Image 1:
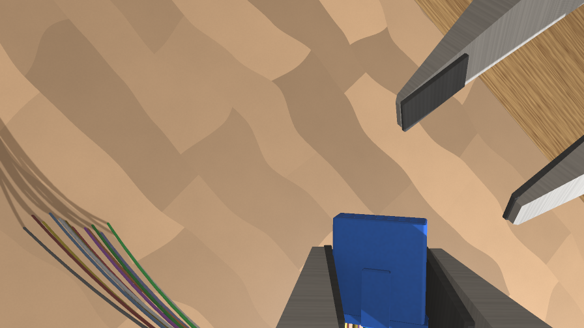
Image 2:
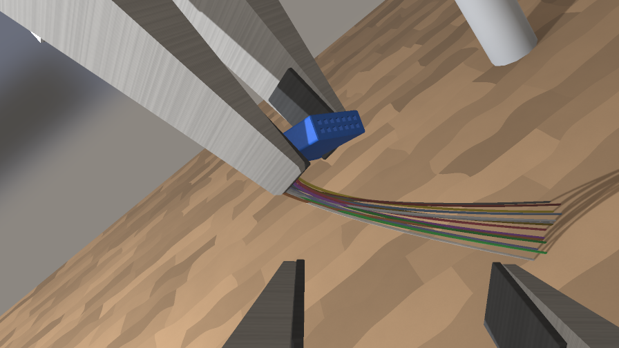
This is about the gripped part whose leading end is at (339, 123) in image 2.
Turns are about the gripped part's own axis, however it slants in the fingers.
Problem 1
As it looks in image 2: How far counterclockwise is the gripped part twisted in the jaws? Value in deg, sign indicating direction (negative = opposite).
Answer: -19
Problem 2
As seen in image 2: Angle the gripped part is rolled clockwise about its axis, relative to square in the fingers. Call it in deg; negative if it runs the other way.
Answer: +19
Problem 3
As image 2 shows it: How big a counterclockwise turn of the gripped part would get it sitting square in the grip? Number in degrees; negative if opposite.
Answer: +19
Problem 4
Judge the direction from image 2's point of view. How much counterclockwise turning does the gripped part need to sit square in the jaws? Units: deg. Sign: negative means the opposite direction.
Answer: +19
